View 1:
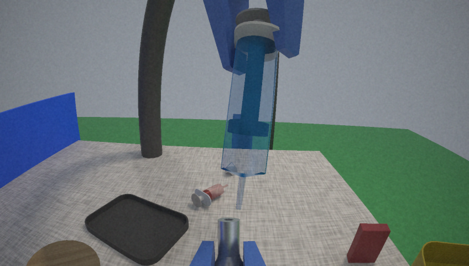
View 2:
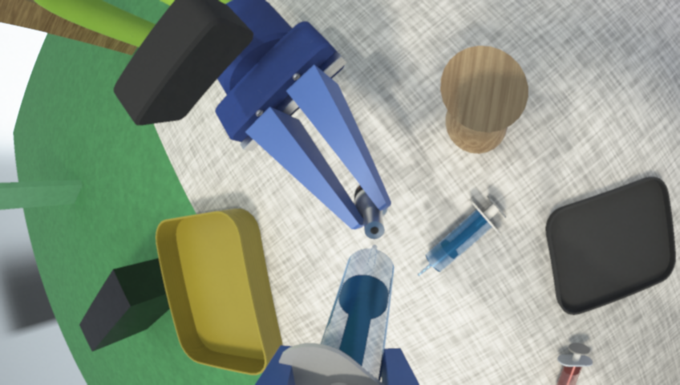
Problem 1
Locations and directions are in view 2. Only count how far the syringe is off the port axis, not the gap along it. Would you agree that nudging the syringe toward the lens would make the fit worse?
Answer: No
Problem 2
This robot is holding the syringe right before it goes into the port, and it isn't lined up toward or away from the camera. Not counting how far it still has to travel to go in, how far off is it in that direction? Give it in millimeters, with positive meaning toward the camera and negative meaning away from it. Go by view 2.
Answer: -7 mm
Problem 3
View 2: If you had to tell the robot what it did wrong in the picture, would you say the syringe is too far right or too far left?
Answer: I'd say it's too far left.
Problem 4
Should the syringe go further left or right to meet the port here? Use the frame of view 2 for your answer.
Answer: right
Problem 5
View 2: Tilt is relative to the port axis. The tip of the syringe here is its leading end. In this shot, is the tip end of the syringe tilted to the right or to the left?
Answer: It's tilted to the right.
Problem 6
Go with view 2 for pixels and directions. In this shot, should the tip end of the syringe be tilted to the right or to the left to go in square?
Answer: It should be tilted to the left.
